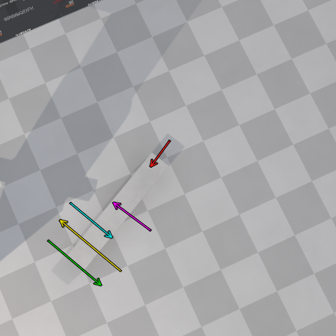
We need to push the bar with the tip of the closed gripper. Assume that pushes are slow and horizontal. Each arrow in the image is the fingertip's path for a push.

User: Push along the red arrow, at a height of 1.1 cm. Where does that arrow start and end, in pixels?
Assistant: From (169, 140) to (150, 166)

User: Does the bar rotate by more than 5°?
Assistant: No
